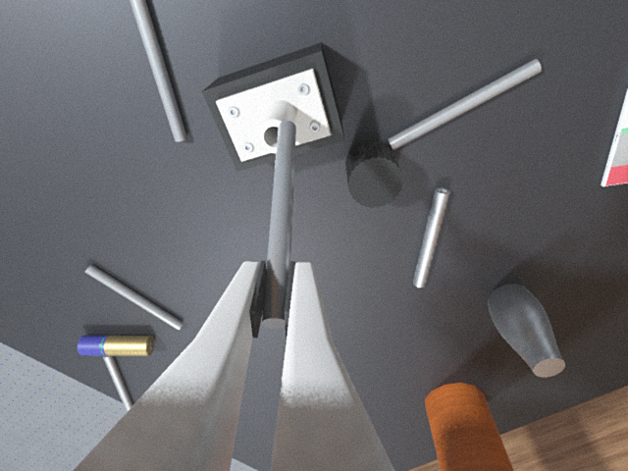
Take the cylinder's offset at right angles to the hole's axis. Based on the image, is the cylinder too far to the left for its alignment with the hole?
No

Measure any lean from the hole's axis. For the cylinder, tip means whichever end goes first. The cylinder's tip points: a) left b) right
a

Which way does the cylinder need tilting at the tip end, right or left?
Right

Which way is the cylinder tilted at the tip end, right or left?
Left

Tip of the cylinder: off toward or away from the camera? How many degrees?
Toward, 19.8°

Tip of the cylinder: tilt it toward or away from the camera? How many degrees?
Away, 19.8°

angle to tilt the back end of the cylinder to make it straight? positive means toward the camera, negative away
+19.8°

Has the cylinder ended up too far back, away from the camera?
No

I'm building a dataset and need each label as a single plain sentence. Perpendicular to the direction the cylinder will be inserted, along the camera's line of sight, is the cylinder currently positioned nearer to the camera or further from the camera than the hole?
It is positioned nearer to the camera.
